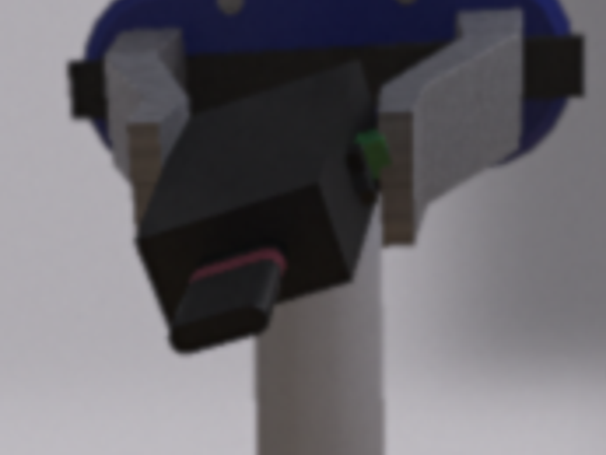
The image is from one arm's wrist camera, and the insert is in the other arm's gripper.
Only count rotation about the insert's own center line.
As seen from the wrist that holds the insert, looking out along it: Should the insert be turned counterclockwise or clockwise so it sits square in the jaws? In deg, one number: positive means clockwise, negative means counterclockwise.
-16

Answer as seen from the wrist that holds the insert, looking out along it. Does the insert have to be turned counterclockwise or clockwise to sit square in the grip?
counterclockwise

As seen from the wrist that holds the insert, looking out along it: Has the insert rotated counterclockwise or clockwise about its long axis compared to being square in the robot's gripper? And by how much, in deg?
16° clockwise

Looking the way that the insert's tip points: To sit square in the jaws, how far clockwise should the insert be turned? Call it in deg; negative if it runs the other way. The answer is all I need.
-16
